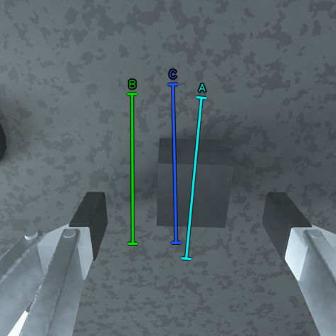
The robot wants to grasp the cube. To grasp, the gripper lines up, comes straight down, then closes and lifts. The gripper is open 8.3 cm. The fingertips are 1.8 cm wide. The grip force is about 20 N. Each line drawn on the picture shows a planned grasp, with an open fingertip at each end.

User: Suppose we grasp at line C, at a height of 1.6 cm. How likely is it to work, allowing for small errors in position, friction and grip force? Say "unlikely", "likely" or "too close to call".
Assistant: likely
